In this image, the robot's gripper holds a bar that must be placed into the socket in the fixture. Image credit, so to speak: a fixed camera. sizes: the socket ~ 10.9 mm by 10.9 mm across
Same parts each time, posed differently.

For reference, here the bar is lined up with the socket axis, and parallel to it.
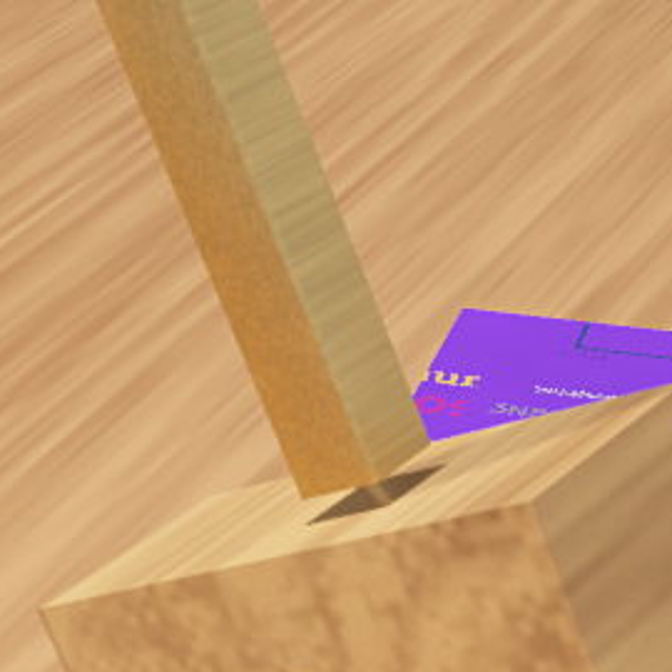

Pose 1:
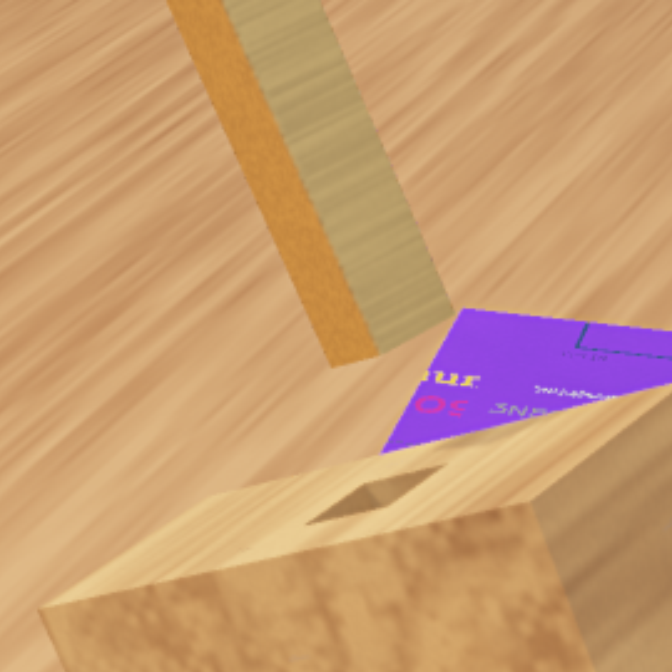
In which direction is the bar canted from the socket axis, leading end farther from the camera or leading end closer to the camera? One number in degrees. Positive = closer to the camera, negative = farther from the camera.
2
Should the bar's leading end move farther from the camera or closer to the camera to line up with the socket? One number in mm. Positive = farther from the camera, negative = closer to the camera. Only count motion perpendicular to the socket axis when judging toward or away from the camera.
-8
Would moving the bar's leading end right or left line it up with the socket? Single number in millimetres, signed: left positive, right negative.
7
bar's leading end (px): (393, 341)
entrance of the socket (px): (375, 494)
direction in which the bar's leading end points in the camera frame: [0.41, 0.86, 0.29]

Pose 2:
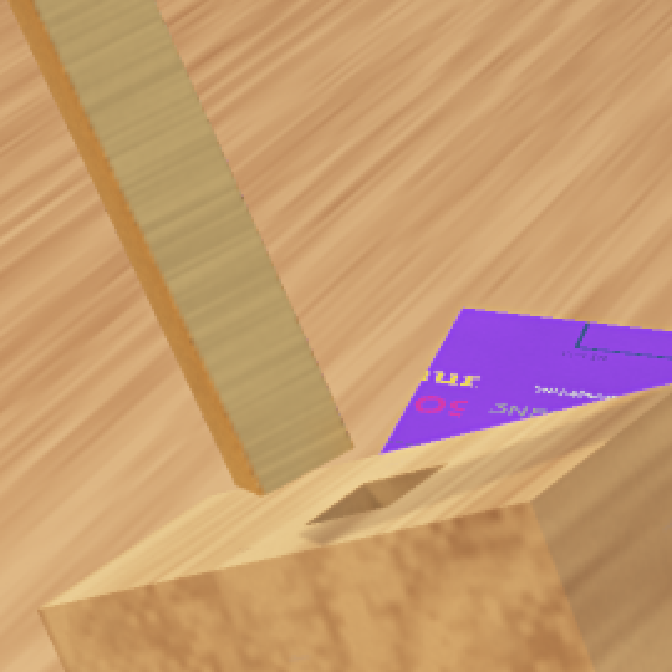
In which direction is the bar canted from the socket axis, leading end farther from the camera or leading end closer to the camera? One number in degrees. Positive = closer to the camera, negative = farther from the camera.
-3
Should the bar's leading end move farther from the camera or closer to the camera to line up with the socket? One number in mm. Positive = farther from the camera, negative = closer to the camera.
7
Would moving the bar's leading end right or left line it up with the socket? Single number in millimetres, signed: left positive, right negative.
-6
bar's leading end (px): (294, 466)
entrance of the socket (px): (375, 494)
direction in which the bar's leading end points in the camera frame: [0.40, 0.83, 0.38]

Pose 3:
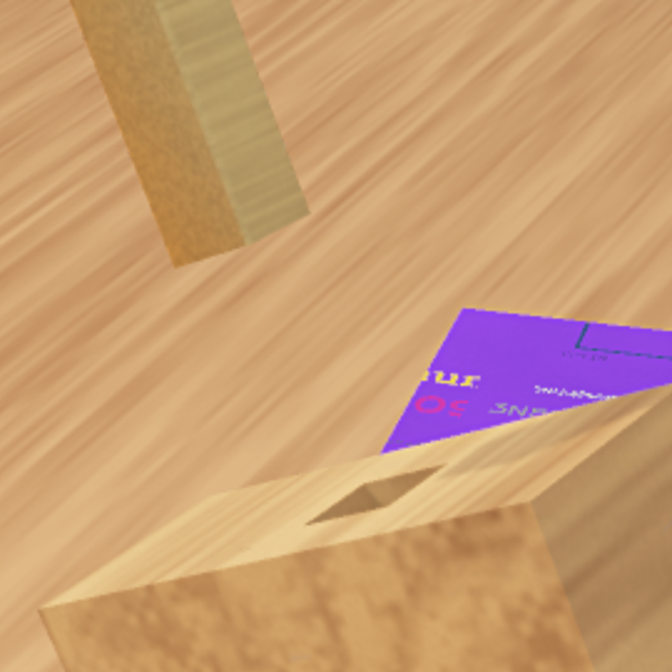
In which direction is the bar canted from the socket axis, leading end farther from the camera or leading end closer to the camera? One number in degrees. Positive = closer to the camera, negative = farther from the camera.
1
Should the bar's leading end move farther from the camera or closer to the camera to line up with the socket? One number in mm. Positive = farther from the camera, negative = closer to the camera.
3
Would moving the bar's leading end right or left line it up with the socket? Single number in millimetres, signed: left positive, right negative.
-3
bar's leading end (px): (242, 241)
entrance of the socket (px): (375, 494)
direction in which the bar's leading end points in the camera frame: [0.35, 0.88, 0.32]

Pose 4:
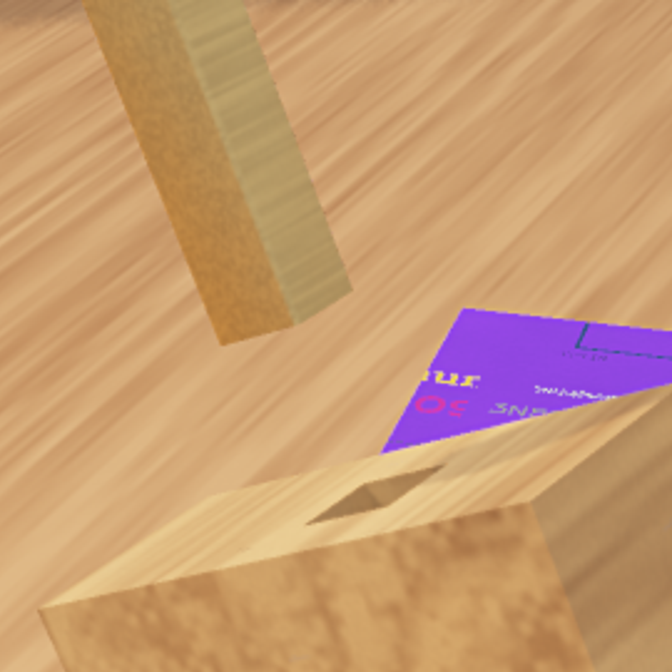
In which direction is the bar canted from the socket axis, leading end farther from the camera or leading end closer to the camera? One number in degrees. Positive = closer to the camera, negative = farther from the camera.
-1
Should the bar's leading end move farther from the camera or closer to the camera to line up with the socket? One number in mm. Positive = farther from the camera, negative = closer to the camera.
1
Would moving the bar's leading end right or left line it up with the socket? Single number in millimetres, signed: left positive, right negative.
-2
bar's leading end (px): (286, 318)
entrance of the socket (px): (375, 494)
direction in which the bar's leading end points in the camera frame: [0.36, 0.87, 0.34]

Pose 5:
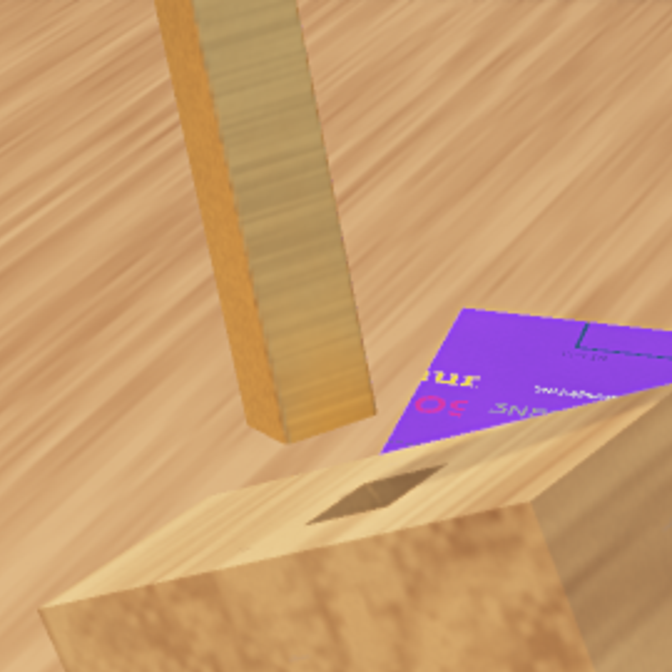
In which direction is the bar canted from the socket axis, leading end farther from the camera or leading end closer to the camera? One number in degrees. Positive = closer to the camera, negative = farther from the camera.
-9
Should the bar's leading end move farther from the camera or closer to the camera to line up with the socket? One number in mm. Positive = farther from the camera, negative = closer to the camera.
-3
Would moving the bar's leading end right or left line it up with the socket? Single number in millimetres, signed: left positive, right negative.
-3
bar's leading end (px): (311, 418)
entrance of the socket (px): (375, 494)
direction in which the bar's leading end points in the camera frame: [0.19, 0.86, 0.47]

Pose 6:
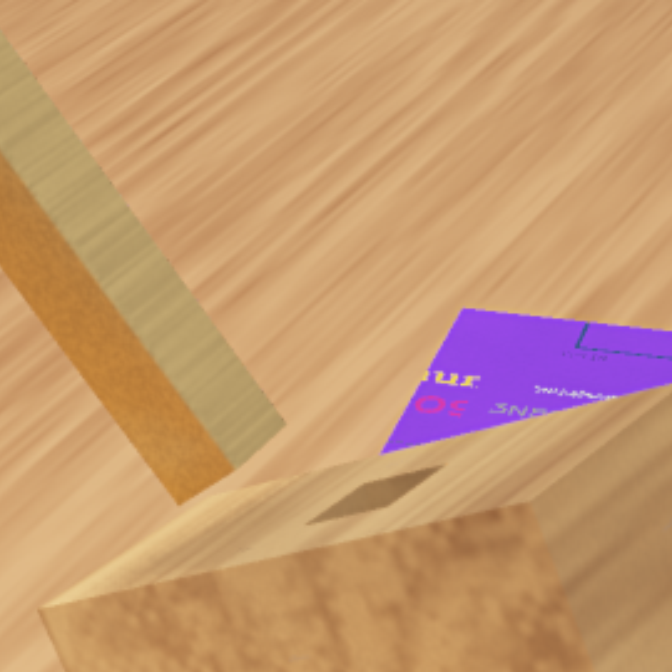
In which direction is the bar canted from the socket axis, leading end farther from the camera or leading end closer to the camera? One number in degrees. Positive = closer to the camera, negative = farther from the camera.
4
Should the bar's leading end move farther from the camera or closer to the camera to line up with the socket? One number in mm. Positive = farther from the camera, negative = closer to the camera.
-11
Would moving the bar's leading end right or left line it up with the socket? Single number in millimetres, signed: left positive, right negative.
-12
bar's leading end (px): (232, 465)
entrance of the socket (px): (375, 494)
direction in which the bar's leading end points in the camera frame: [0.59, 0.77, 0.25]

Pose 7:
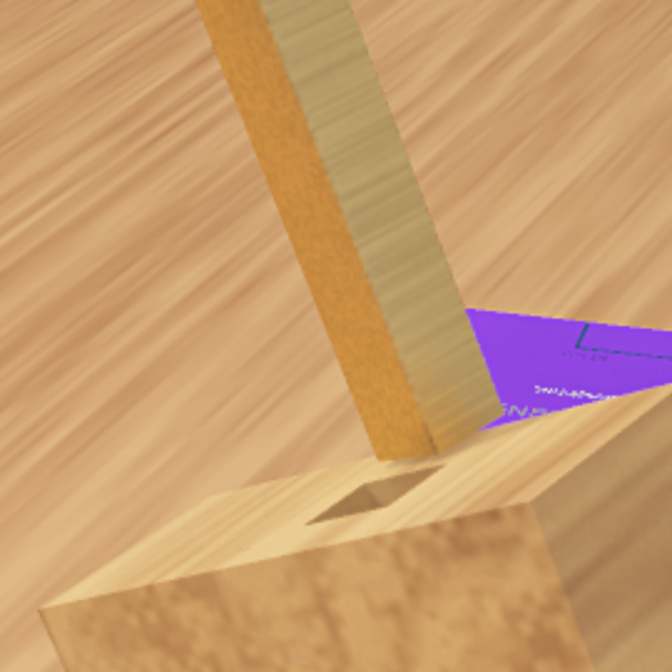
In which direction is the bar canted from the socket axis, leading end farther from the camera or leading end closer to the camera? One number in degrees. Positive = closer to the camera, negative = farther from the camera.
-2
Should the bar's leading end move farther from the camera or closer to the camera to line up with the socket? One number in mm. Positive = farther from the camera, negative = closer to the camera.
-10
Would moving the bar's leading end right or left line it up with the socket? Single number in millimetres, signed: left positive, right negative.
8
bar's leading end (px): (441, 437)
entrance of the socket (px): (375, 494)
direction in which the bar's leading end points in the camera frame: [0.37, 0.86, 0.36]
